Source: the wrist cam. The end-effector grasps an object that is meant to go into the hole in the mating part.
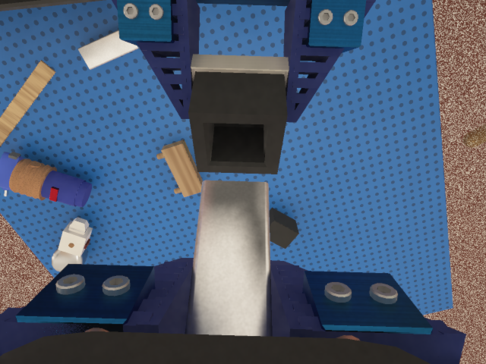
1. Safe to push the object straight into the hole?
Yes. It's lined up and straight, so push it straight in.
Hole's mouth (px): [237, 146]
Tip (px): [235, 199]
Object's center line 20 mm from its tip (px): [232, 257]
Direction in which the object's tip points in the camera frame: [0.02, -0.82, 0.58]
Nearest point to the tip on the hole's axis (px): [235, 199]
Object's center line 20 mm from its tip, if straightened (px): [232, 257]
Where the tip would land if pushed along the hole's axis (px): [237, 146]
